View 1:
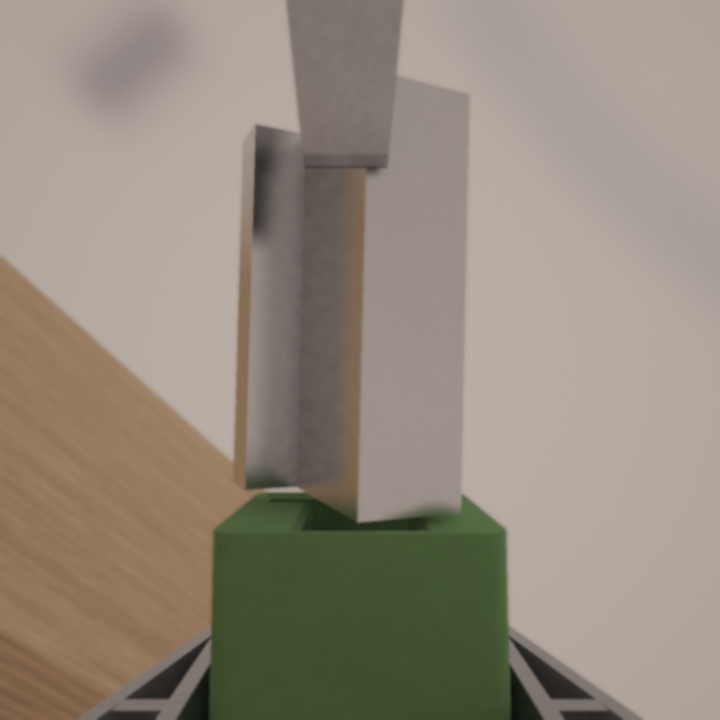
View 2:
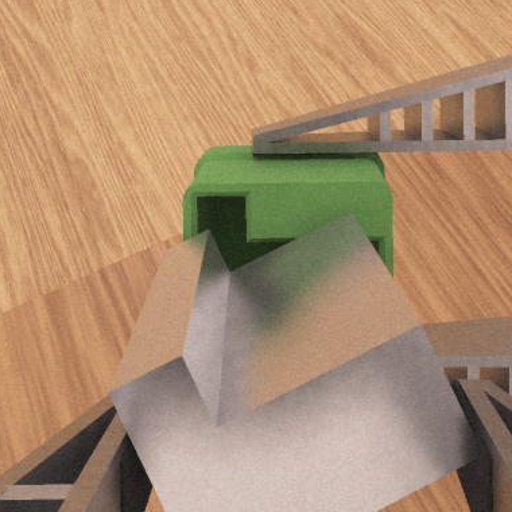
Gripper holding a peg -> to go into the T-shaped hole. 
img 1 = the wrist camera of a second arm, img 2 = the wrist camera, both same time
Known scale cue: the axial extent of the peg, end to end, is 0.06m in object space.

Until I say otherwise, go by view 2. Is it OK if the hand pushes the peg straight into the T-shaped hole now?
No. Tilt the peg's back end 4 degrees left, pivoting on its tip. Roll it 25 degrees clockwise, as seen from its back end. Then push it straight in.
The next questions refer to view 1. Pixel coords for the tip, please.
(359, 493)
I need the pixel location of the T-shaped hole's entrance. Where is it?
(360, 508)
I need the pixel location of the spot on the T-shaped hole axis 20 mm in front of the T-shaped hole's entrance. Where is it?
(360, 385)
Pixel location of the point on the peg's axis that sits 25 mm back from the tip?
(363, 339)
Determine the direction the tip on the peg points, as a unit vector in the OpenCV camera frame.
[-0.02, 1.00, -0.02]
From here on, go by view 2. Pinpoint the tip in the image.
(288, 291)
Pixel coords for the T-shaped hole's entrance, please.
(288, 287)
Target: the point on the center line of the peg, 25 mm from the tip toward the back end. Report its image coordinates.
(296, 341)
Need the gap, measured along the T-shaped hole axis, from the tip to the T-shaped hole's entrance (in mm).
2.4
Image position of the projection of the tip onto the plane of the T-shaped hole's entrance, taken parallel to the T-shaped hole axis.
(288, 287)
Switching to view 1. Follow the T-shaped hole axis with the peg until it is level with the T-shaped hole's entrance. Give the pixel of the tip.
(359, 508)
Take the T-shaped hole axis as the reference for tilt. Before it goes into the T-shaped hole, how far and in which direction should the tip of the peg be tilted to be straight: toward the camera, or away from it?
4° toward the camera
